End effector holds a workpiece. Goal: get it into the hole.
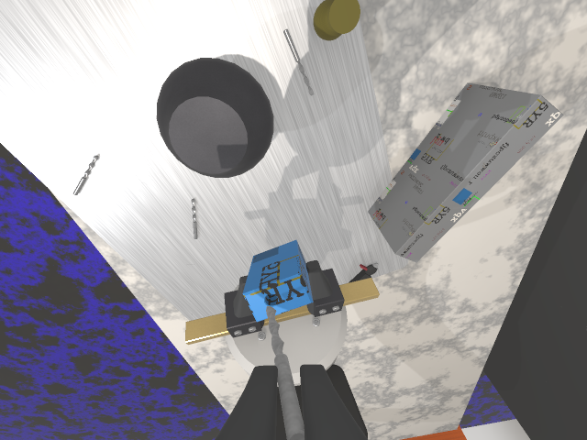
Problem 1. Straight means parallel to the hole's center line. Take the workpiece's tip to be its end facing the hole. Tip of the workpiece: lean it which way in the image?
Right

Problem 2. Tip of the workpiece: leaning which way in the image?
Left

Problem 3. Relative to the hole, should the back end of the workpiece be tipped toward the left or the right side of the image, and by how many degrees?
Toward the left side, 8 degrees

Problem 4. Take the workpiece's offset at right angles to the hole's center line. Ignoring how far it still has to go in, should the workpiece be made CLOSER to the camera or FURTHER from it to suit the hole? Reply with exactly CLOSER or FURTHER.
CLOSER

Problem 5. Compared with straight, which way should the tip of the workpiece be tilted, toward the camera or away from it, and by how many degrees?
Toward the camera, 7°

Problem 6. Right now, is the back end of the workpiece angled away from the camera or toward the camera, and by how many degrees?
Toward the camera, 7 degrees
